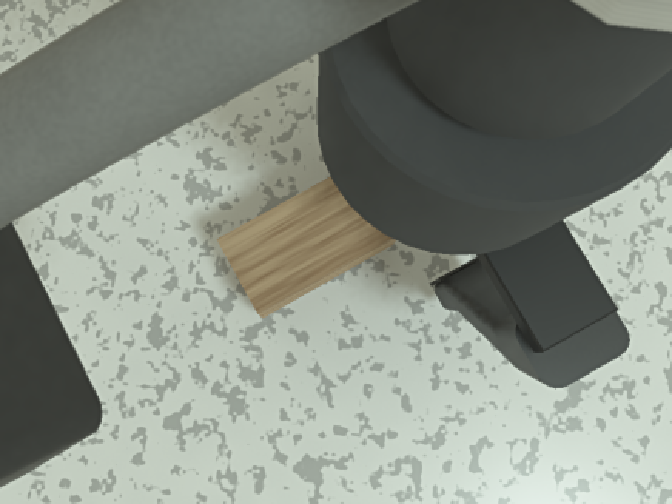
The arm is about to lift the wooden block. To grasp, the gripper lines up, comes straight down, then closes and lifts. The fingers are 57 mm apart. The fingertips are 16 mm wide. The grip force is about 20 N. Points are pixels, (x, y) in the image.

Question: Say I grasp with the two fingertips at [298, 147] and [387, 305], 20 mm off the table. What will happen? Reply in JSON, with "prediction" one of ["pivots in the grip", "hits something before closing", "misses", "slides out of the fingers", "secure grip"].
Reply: {"prediction": "secure grip"}
